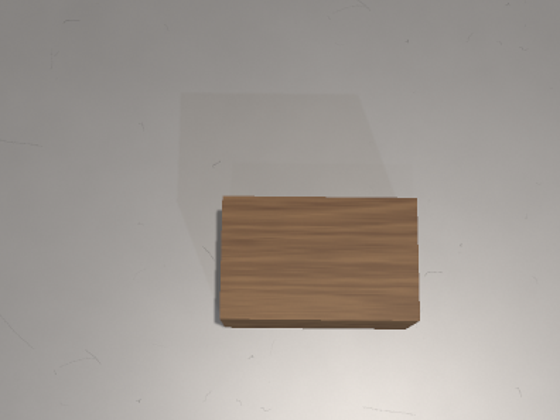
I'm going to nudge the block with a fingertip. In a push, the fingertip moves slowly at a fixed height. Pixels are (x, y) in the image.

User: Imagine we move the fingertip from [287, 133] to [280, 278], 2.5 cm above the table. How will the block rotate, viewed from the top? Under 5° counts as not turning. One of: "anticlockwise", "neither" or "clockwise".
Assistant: anticlockwise
